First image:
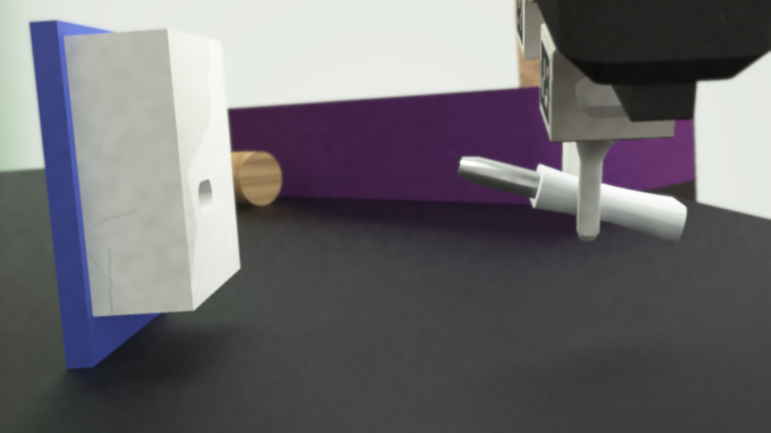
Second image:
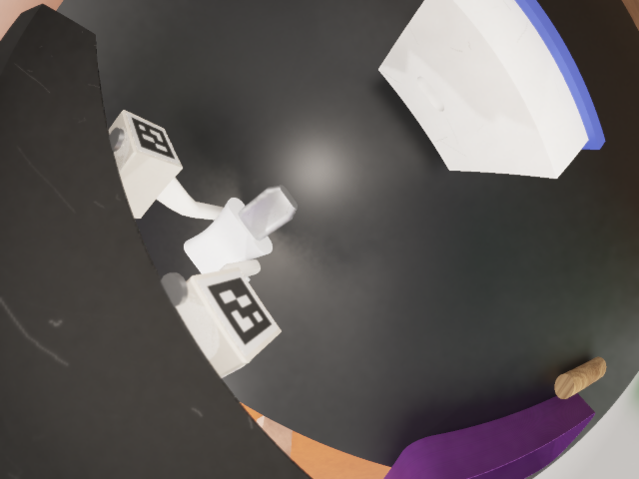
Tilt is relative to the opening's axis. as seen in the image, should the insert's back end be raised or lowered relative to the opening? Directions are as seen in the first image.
it should be raised.
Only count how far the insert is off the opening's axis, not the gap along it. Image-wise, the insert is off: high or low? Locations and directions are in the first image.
High
